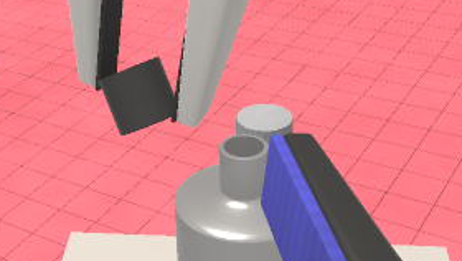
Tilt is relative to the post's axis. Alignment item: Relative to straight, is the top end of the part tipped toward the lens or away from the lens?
The top end is tipped 26° away from the lens.
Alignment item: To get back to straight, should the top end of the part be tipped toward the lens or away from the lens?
The top end should be tipped 26° toward the lens.
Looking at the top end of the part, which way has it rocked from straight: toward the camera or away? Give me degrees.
Away from the camera, 26°
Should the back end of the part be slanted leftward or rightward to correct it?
It should be slanted rightward.
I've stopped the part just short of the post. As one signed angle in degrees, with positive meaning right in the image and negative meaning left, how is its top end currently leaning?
-20°
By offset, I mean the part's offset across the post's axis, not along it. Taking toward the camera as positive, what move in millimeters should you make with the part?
1.9 mm
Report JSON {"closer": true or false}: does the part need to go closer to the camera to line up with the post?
{"closer": true}
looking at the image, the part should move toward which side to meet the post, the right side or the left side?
the right side
